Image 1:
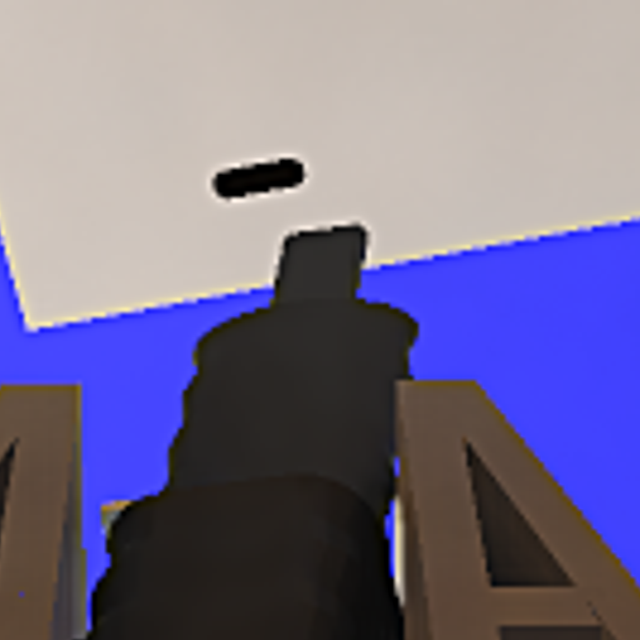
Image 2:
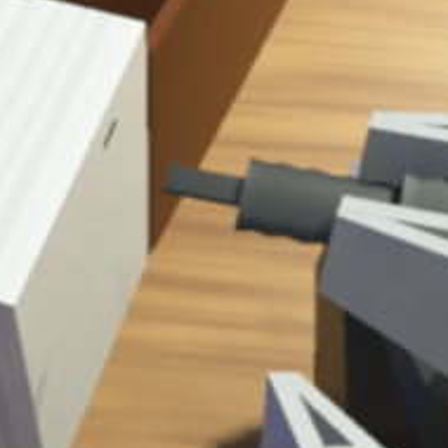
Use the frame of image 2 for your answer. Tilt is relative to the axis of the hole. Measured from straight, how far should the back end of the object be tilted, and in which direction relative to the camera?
3°, toward the camera

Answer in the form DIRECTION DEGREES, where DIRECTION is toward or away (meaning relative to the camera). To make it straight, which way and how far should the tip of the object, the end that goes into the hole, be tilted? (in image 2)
away 3

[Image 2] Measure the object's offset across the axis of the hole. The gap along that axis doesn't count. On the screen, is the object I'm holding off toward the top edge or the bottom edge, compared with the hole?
bottom

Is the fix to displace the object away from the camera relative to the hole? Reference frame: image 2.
Yes

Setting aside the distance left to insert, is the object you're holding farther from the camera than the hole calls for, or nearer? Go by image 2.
Nearer

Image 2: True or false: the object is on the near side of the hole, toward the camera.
True

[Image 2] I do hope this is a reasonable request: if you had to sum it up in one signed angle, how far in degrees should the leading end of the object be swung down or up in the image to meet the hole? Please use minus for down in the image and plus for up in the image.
+5°
